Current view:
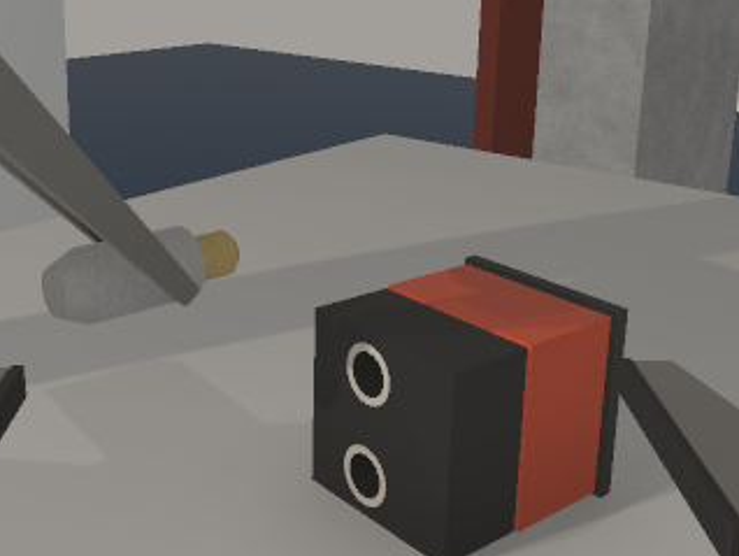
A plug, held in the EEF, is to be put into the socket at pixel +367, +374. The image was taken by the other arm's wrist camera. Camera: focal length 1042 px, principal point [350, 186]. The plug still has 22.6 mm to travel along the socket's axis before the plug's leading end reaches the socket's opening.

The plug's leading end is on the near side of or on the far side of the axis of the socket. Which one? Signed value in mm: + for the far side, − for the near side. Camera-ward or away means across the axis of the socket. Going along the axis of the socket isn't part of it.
+13.2
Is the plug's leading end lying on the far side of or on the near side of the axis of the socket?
far side
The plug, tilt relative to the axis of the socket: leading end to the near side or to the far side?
far side
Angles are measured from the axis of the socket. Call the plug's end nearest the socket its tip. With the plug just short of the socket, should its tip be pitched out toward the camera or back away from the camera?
Out toward the camera
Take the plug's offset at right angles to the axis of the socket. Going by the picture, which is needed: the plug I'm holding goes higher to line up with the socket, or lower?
lower
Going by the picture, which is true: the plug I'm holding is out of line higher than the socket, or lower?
higher
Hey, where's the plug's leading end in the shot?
[230, 251]
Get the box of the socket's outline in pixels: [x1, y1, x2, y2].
[352, 351, 383, 398]
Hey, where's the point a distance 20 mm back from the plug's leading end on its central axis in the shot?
[163, 267]
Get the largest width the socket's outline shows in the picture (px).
48
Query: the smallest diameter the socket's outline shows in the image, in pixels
29
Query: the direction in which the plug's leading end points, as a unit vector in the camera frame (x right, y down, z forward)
[0.74, -0.15, 0.65]
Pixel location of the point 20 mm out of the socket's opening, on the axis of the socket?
[306, 395]
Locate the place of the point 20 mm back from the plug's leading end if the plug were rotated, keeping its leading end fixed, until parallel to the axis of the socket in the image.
[161, 266]
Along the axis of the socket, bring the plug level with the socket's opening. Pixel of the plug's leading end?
[299, 236]
